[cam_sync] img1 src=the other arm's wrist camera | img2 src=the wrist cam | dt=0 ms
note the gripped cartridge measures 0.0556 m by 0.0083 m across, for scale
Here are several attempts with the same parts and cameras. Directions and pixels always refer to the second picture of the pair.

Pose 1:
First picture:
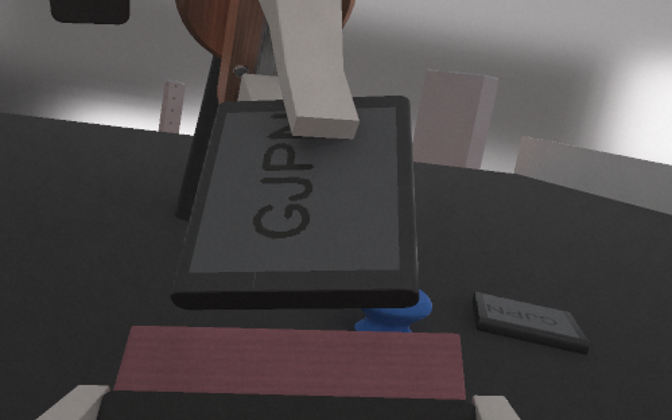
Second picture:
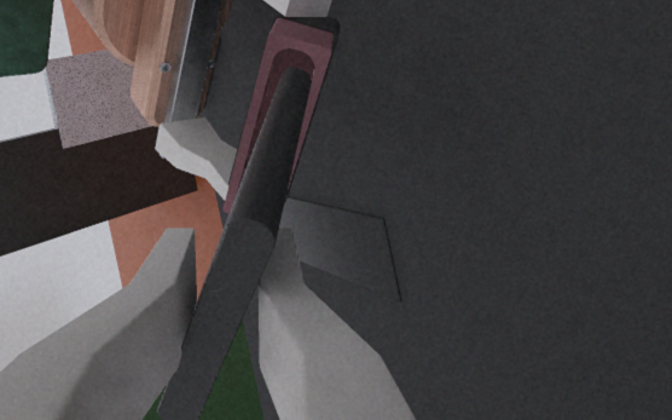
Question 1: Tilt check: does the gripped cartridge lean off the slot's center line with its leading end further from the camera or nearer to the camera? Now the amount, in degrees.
nearer, 0.3 degrees
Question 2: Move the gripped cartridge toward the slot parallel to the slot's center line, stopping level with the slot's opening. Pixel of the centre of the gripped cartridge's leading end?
[274, 132]

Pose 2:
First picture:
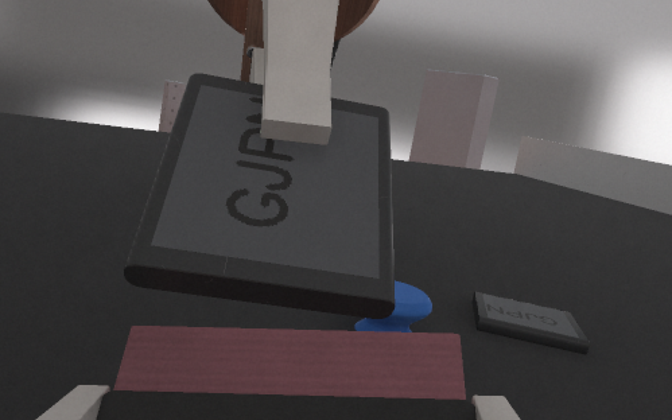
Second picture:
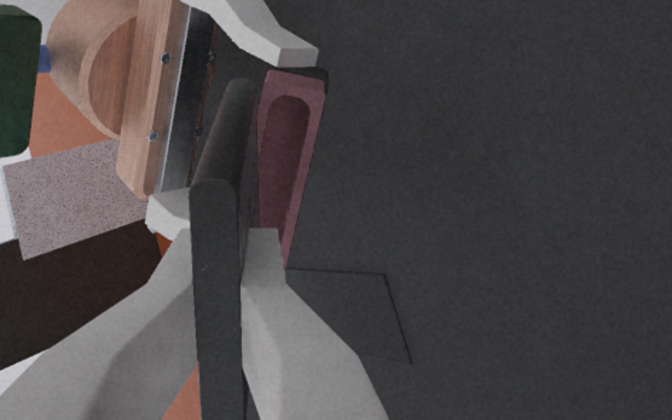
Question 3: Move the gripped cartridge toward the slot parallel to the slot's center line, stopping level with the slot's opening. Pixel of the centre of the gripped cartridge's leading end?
[247, 159]

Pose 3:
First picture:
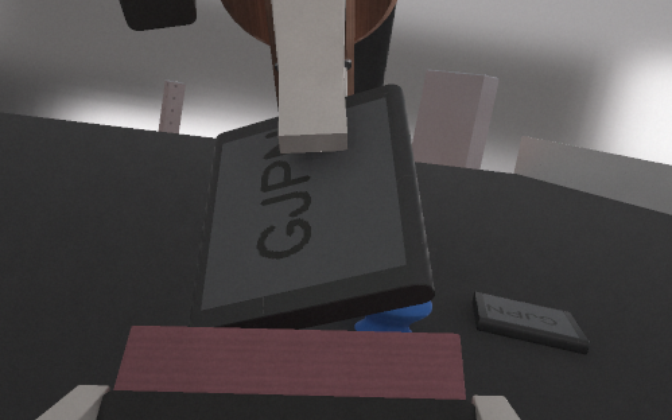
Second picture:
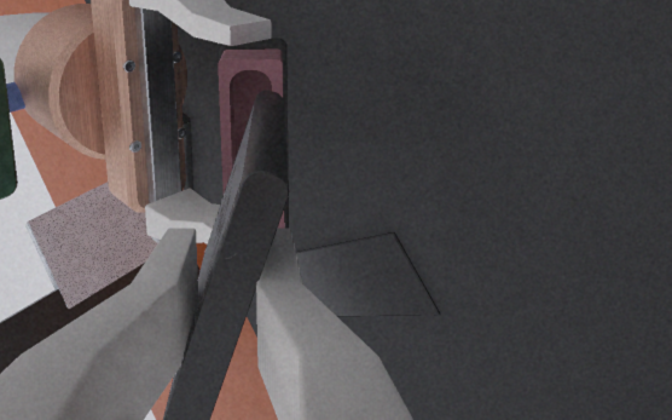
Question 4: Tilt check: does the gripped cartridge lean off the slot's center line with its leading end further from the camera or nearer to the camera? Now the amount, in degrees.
further, 4.3 degrees
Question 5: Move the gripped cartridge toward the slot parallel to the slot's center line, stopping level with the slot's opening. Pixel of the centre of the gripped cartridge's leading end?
[245, 170]
